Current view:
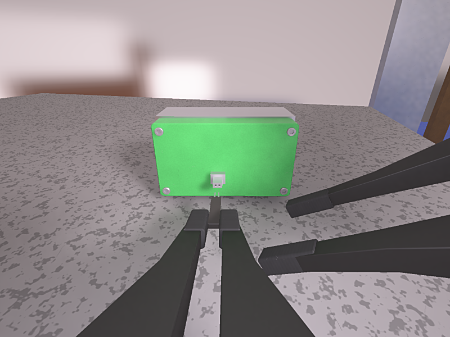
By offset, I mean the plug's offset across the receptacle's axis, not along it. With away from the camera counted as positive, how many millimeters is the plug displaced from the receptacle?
2.2 mm
